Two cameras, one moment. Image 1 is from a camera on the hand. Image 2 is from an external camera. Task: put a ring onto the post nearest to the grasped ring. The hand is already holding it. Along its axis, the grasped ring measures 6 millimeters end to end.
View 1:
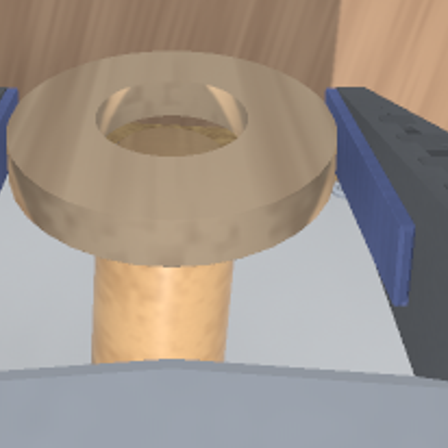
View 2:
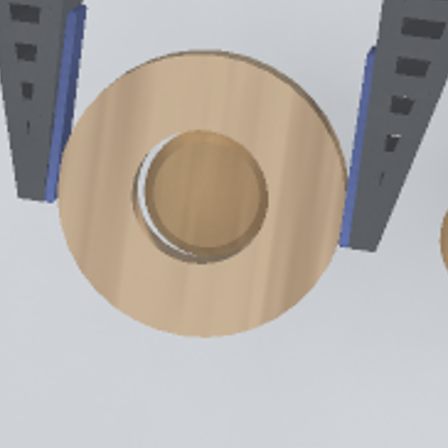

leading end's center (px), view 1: (171, 152)
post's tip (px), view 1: (170, 158)
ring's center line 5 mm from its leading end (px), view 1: (171, 121)
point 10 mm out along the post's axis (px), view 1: (174, 97)
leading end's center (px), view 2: (204, 190)
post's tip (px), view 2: (206, 194)
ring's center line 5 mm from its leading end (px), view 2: (200, 196)
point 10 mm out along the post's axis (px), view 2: (194, 205)
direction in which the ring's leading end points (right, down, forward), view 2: [0.25, -0.22, 0.94]
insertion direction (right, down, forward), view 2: [0.30, -0.21, 0.93]
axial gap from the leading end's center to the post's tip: 1.5 mm
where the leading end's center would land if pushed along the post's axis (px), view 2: (206, 189)
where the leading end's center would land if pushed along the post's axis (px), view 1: (171, 161)
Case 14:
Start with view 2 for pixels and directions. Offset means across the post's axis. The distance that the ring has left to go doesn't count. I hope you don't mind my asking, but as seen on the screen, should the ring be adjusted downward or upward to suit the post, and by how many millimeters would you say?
Downward, 1.0 mm
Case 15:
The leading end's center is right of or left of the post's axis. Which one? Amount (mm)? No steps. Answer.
0.0 mm
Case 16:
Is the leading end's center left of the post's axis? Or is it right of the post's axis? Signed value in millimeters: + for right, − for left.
0.0
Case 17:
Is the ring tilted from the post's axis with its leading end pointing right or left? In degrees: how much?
3° left
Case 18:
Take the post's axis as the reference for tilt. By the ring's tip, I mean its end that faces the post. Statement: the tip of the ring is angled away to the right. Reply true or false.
false
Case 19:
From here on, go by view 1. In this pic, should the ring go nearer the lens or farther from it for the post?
Farther
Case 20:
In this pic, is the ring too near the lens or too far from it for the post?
Too near
